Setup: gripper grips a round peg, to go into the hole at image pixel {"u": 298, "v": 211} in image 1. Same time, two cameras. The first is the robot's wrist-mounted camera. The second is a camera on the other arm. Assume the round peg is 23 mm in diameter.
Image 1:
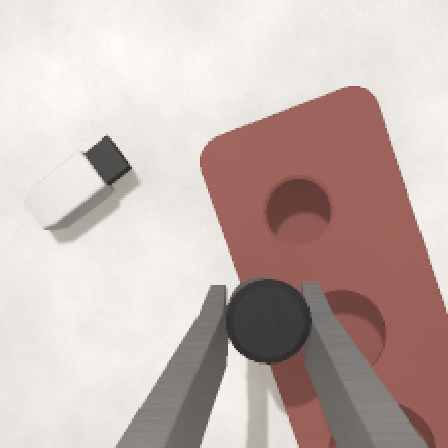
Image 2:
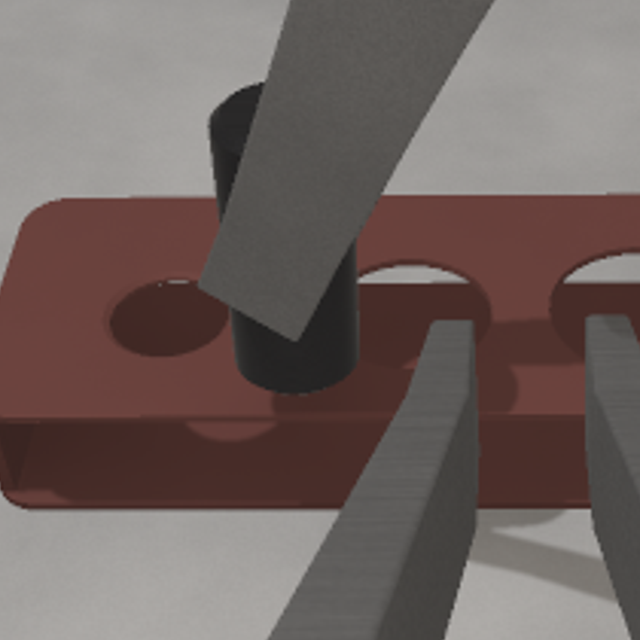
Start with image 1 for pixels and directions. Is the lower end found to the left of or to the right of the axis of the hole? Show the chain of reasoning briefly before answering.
Lower end at (259, 309), hole at (298, 211)
Gap along the axis ≈ 10.1 mm
Pushed straight in, it lands at (260, 307)
Its miss has a component of 37.4 px to the left
Scale that way ≈ 2.68 px/mm
Offset = 37.4 / 2.68 = 14.0 mm
Answer: Left

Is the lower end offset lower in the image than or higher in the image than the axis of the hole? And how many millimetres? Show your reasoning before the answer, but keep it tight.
Lower end at (259, 309), hole at (298, 211)
Gap along the axis ≈ 10.1 mm
Pushed straight in, it lands at (260, 307)
Its miss has a component of 95.5 px toward the bottom of the picture
Scale that way ≈ 2.69 px/mm
Offset = 95.5 / 2.69 = 35.5 mm
Answer: Lower, 35.5 mm

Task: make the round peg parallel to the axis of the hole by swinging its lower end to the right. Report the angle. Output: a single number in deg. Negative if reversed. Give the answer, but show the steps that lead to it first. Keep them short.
Lower end at (259, 309)
50 mm back along its center line: (268, 321)
If it were straight, that would be at (258, 322)
The difference has a component of 9.7 px to the right
At about 3.72 px/mm, that's 9.7 / 3.72 = 2.6 mm
Its tail end leans asin(2.6 / 50) = 3° that way, so its lower end points to the left
Answer: 3

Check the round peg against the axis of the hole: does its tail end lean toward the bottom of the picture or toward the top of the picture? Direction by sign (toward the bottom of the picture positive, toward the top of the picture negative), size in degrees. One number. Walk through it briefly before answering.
Lower end at (259, 309)
50 mm back along its center line: (268, 321)
If it were straight, that would be at (258, 322)
The difference has a component of 0.3 px toward the top of the picture
At about 3.69 px/mm, that's 0.3 / 3.69 = 0.1 mm
Its tail end leans asin(0.1 / 50) = 0° that way
Answer: 0

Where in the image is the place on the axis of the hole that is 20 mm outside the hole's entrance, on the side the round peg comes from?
(302, 205)

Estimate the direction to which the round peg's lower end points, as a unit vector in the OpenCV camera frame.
[0.02, -0.10, 0.99]

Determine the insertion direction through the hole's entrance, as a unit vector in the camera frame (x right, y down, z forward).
[0.07, -0.10, 0.99]

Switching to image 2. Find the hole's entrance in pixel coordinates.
(168, 313)

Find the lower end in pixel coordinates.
(298, 360)

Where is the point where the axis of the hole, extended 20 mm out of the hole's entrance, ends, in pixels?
(154, 234)

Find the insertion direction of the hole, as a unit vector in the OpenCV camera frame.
[0.01, 0.70, 0.72]

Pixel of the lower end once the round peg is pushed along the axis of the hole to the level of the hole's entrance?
(302, 399)

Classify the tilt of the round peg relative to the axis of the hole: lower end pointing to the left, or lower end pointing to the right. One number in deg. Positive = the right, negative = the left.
-1
